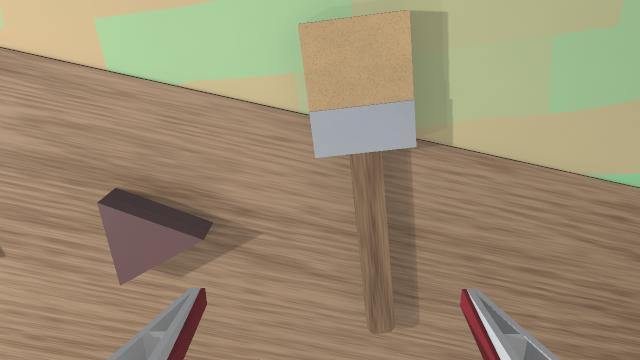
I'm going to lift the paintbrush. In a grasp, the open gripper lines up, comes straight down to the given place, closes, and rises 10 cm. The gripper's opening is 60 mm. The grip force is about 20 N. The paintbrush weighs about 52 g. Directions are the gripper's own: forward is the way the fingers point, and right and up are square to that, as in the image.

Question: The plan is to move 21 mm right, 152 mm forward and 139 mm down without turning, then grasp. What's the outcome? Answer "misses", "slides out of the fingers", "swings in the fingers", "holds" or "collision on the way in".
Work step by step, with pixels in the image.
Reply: Open fingertips: (319, 336) and (410, 337)
Their height above the table: 9 mm
Way in: clear.
Between the pads: nothing. They close 3 mm to the side of it.
Answer: misses

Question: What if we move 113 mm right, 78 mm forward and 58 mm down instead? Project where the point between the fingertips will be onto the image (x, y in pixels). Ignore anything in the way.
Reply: (590, 303)

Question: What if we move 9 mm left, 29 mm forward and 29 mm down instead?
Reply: (303, 319)

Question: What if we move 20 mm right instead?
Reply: (418, 296)

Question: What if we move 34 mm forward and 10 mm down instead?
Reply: (332, 259)
